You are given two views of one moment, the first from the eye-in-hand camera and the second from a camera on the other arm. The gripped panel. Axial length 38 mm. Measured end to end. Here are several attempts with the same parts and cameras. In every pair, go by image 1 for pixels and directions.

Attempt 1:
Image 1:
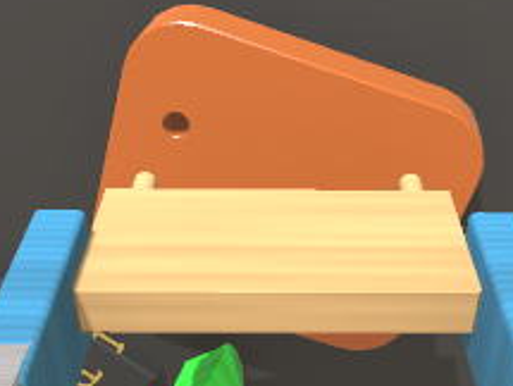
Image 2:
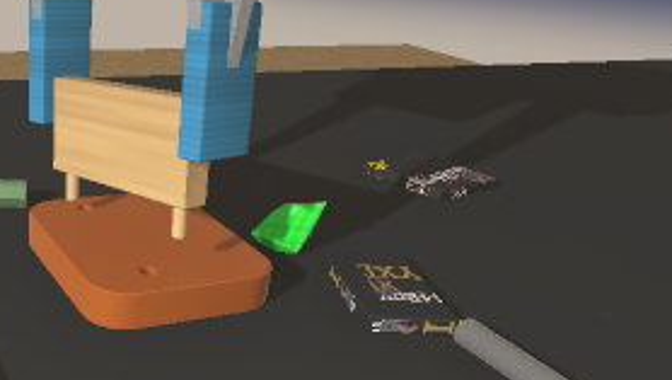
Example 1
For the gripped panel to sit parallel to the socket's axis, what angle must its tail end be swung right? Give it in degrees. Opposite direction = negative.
-6.6

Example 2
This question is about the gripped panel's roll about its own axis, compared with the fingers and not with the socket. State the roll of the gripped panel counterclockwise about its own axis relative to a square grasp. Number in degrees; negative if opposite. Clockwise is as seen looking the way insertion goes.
0.0

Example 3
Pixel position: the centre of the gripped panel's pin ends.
[278, 181]

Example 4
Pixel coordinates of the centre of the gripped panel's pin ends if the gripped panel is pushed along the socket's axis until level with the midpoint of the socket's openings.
[282, 163]

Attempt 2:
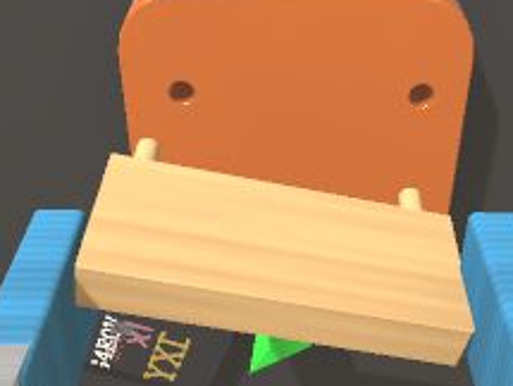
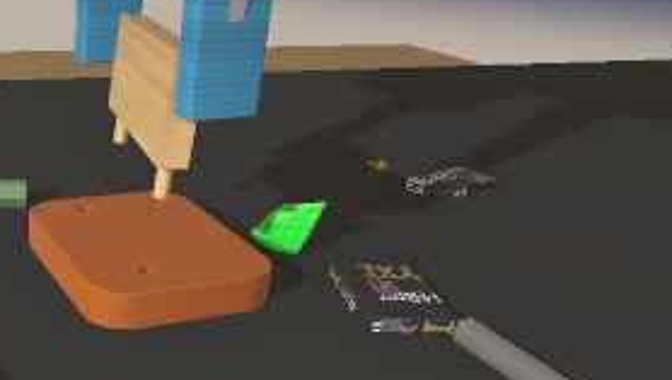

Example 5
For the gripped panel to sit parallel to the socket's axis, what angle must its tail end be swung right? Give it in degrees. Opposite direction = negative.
0.9

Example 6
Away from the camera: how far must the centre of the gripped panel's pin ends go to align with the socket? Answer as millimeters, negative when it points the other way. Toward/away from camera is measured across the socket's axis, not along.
-3.9

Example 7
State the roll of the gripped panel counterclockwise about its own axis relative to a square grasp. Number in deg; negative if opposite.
-11.3

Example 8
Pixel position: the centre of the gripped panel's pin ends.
[282, 171]

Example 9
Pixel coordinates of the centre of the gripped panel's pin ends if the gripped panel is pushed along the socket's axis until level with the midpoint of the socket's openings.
[282, 112]

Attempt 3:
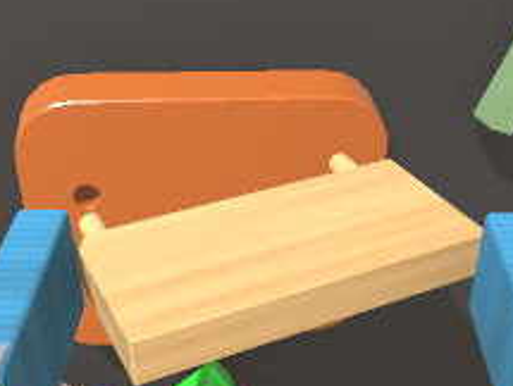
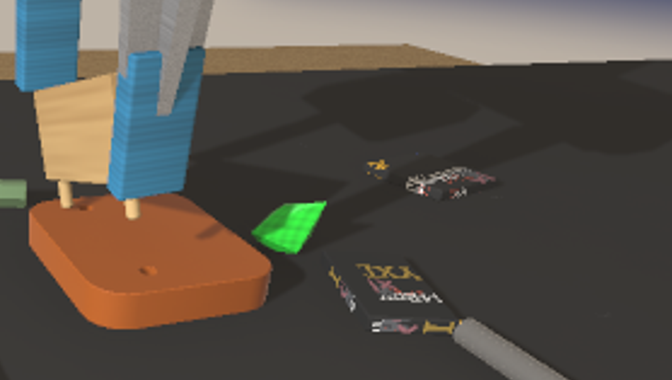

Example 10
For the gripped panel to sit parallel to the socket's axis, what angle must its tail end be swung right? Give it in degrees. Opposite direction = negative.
-18.3

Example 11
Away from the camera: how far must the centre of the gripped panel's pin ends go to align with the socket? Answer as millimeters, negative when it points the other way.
5.7

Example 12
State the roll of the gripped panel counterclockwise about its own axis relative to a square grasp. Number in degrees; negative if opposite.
1.2

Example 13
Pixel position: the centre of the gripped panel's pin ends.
[220, 190]

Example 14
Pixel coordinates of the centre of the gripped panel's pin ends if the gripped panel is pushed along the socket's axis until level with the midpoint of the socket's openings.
[216, 165]

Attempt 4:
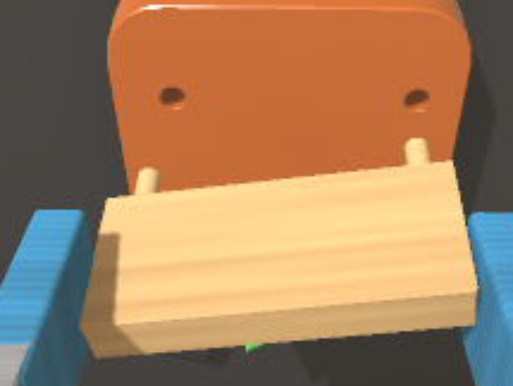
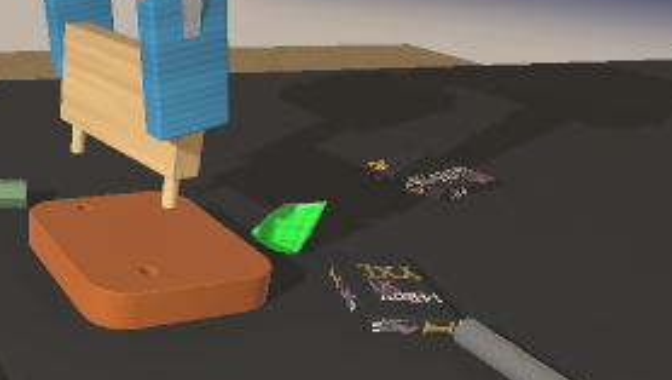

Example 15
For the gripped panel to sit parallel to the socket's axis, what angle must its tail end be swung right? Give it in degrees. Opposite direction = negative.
0.8

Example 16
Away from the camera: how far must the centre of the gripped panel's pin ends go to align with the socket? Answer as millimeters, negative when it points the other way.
1.3

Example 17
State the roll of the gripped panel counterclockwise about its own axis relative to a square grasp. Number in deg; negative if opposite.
9.2

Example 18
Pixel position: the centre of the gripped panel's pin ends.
[280, 160]

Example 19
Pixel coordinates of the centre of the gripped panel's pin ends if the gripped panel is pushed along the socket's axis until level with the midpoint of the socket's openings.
[280, 94]
